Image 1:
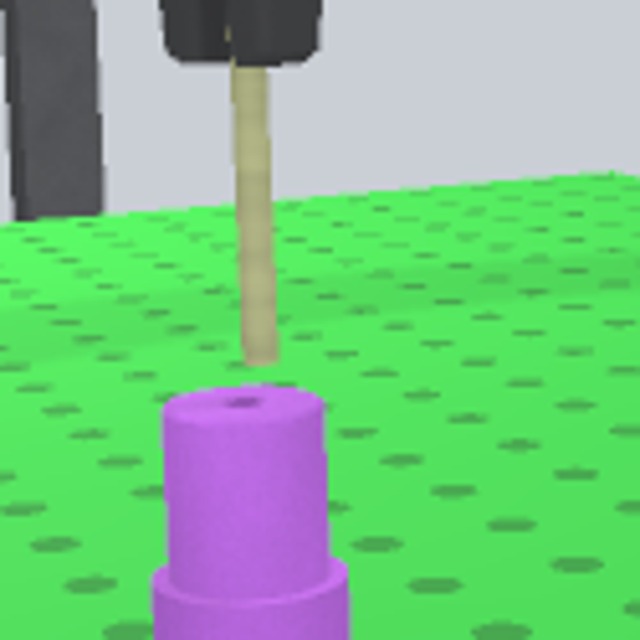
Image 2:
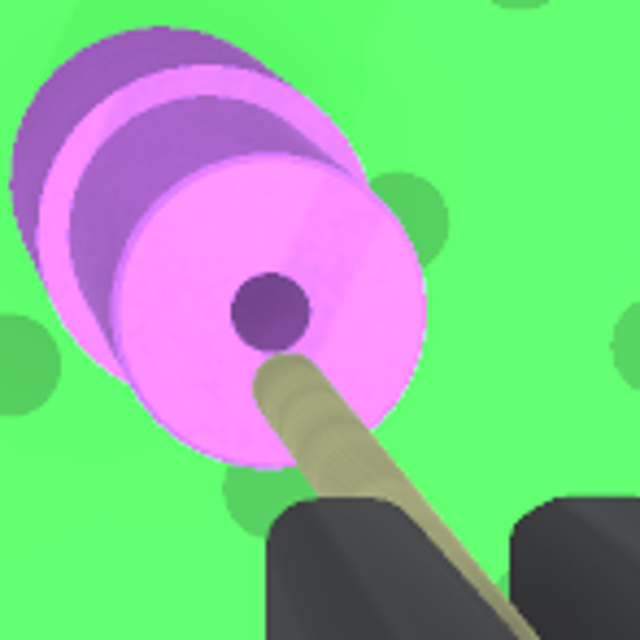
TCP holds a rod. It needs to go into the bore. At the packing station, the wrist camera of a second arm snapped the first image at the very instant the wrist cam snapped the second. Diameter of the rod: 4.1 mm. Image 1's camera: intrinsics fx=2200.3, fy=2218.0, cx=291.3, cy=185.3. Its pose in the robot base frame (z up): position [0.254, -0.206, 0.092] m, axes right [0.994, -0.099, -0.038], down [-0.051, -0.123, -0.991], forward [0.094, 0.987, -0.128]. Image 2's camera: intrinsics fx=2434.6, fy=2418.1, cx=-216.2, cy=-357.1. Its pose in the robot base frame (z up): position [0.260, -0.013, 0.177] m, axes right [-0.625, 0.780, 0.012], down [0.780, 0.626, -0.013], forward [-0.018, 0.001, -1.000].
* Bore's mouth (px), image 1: [242, 402]
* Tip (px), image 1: [260, 362]
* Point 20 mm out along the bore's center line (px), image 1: [235, 223]
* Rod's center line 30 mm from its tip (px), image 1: [249, 93]
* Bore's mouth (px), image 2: [270, 312]
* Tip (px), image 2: [288, 388]
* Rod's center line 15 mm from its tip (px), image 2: [354, 476]
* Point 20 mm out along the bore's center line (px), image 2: [356, 419]
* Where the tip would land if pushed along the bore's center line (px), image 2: [273, 367]
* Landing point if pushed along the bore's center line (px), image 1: [262, 397]
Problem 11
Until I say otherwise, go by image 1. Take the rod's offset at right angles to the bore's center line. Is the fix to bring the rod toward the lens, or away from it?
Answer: Toward the lens, 2.3 mm.
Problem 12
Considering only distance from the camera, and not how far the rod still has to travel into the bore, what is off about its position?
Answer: It is too far from the camera
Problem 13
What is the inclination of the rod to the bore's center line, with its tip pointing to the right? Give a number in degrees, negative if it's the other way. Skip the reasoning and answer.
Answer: 0
